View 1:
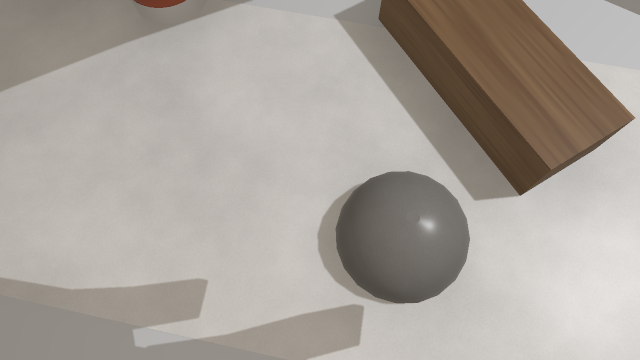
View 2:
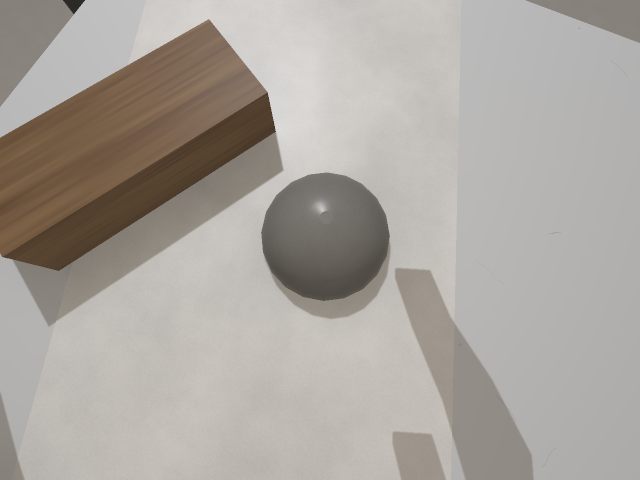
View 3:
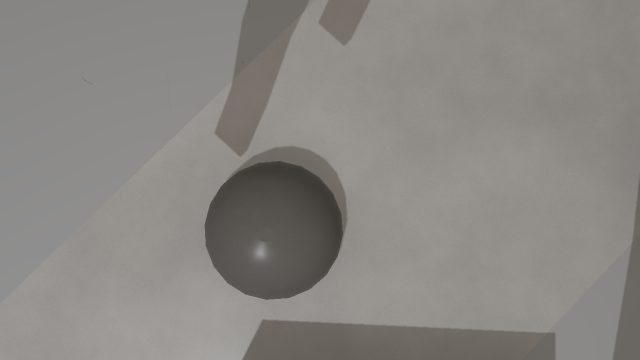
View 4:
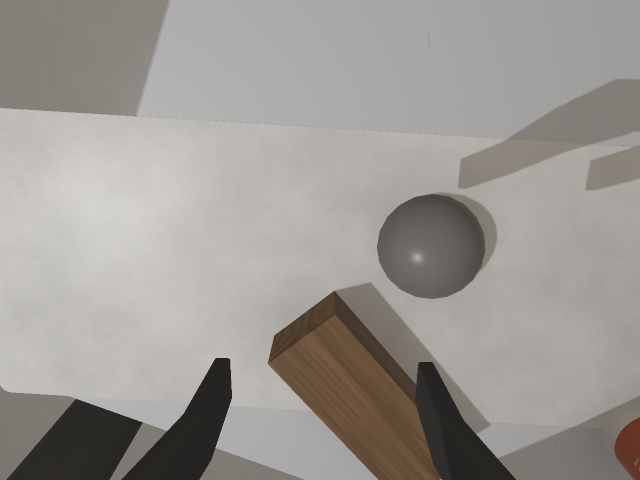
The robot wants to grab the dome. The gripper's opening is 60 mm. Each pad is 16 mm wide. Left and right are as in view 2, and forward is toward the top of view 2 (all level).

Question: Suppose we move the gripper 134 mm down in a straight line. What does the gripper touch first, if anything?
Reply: Nothing
